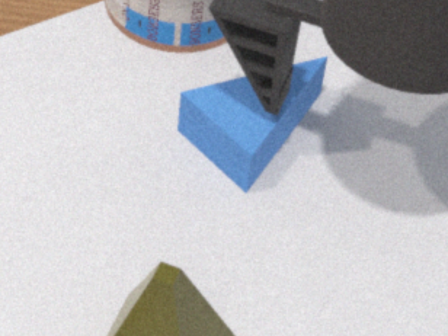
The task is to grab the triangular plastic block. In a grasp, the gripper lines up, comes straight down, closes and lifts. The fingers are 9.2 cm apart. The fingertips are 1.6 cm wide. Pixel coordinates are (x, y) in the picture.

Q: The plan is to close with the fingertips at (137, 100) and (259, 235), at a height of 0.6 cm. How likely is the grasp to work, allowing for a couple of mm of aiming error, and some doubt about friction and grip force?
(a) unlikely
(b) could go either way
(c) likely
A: b
